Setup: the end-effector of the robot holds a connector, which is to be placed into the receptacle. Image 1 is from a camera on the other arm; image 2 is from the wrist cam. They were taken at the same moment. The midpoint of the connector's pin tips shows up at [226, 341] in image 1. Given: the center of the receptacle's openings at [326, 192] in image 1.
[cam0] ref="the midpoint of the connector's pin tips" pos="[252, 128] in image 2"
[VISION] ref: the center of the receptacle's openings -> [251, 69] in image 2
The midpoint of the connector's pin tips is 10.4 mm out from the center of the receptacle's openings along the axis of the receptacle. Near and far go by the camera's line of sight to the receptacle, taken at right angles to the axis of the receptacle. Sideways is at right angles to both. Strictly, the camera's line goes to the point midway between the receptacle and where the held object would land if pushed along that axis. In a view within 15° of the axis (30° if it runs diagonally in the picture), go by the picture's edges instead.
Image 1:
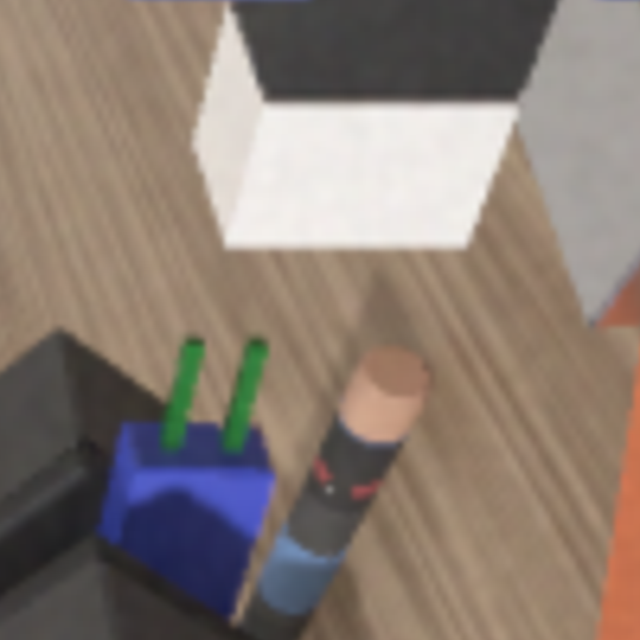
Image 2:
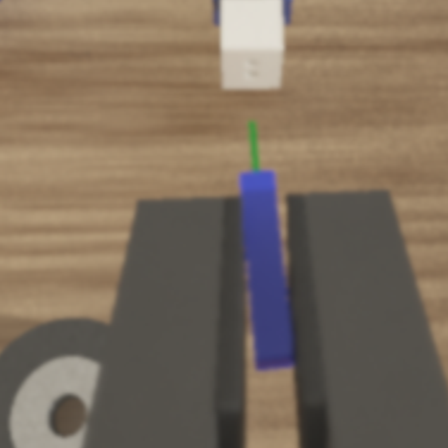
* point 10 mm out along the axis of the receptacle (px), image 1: [281, 337]
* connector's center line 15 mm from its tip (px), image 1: [175, 539]
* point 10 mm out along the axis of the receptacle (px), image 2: [253, 133]
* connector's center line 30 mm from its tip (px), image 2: [274, 364]
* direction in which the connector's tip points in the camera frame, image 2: [-0.10, -0.85, 0.52]
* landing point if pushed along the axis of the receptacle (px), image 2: [250, 60]
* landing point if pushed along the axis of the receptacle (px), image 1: [269, 190]
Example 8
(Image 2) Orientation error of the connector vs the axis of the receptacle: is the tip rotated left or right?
left
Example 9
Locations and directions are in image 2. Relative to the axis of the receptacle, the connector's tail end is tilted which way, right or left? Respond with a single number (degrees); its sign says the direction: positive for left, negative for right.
-3.8
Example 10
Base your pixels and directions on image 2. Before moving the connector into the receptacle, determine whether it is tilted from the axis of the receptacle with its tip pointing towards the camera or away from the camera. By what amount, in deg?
away, 0.2 deg
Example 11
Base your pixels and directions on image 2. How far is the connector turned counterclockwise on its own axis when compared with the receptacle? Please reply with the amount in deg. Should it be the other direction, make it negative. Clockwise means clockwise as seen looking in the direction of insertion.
2.0
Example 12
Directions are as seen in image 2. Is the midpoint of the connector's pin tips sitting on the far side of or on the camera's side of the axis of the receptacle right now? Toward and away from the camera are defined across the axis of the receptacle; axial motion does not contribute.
camera's side
